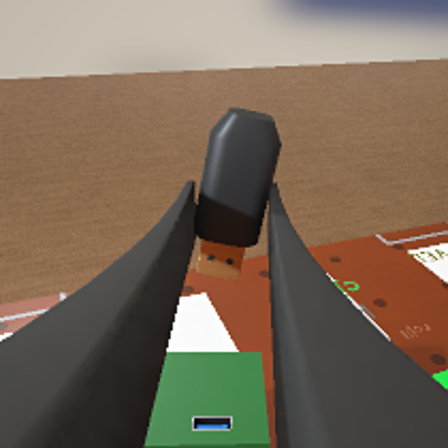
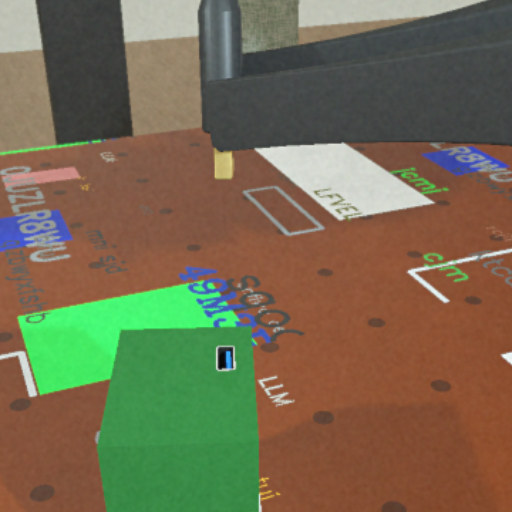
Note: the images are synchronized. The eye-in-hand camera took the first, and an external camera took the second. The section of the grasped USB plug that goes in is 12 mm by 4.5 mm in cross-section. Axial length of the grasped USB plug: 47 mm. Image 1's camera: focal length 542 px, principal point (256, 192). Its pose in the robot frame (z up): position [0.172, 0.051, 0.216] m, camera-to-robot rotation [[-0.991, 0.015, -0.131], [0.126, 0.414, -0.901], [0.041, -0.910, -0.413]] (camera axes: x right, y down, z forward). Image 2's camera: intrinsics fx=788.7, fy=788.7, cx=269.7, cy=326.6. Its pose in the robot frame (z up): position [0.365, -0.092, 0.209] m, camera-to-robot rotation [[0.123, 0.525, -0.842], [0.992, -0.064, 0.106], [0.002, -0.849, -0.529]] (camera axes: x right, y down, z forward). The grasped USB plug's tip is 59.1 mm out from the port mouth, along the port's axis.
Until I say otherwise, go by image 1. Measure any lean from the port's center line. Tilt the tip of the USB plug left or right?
Right
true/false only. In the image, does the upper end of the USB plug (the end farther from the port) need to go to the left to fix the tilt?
true
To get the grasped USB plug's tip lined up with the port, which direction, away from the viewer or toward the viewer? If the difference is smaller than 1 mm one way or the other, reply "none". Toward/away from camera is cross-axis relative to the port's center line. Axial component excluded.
Away
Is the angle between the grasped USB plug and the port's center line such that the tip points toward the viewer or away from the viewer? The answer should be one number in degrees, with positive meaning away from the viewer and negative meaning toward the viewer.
0
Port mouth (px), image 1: (212, 422)
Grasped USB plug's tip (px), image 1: (217, 272)
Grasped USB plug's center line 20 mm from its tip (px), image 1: (230, 210)
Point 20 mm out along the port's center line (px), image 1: (212, 376)
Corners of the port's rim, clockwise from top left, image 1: (193, 417), (230, 416), (231, 428), (193, 429)
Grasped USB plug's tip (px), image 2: (224, 174)
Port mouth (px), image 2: (225, 358)
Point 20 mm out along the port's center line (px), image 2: (223, 301)
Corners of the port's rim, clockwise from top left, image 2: (217, 347), (233, 346), (233, 369), (217, 369)
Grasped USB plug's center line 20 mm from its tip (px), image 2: (222, 97)
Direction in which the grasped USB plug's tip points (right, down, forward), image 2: [0.01, 0.92, 0.38]
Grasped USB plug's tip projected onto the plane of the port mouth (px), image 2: (230, 356)
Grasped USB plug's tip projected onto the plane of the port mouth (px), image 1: (215, 426)
